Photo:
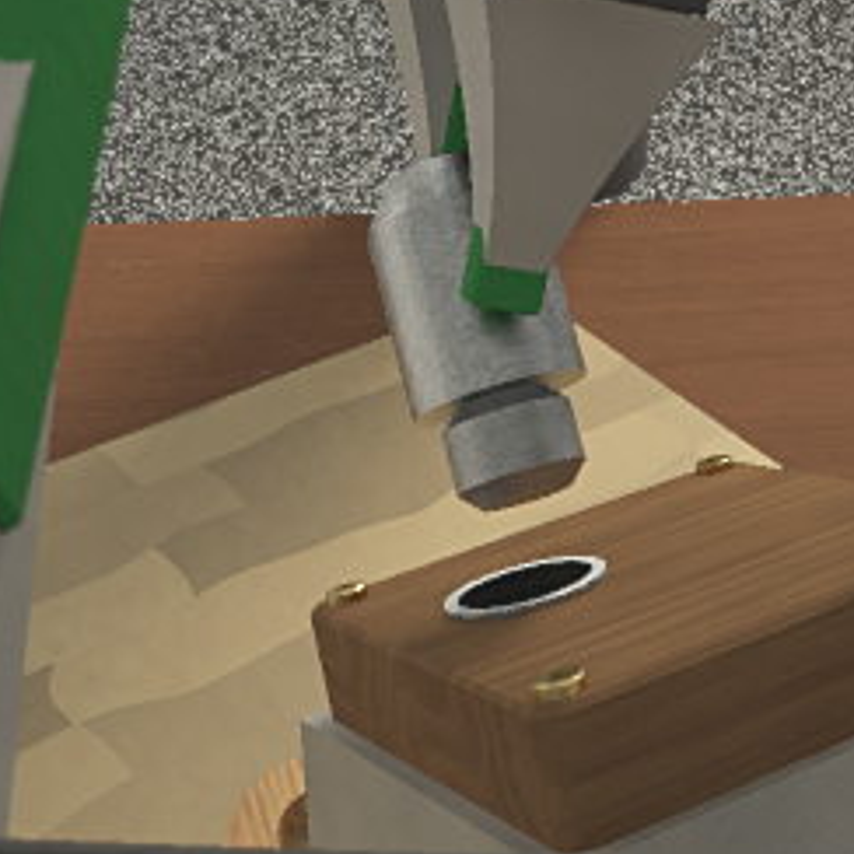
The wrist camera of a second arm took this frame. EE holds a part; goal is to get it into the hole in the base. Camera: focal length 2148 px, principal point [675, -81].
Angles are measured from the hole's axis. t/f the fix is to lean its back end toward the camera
true

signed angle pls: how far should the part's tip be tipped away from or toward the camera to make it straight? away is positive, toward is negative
+17.6°

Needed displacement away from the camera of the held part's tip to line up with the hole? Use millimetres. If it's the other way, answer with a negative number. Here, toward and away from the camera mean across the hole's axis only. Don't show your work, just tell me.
1.9

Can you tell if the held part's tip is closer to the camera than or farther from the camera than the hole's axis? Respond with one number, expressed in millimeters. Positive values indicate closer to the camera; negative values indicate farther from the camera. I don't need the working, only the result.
1.9

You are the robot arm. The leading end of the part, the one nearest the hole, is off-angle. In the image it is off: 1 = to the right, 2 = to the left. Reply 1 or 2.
1

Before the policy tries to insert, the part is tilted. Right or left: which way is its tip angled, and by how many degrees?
Right, 2.4 degrees

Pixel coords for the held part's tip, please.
[527, 497]

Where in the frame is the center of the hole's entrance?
[525, 584]

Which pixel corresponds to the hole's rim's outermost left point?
[457, 602]

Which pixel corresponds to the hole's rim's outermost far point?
[521, 568]

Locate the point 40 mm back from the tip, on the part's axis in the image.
[453, 221]

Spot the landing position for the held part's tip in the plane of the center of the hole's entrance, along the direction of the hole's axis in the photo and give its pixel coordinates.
[546, 582]
